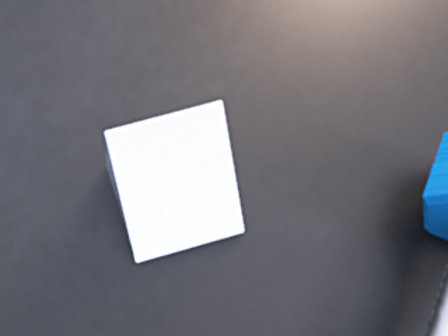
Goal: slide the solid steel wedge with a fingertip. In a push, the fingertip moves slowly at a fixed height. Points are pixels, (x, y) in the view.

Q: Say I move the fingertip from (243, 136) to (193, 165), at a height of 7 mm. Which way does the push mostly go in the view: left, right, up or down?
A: left

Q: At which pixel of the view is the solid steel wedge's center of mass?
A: (171, 175)

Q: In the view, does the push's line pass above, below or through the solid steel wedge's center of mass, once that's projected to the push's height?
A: Through it

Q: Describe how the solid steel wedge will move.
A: It slides along with almost no turn.
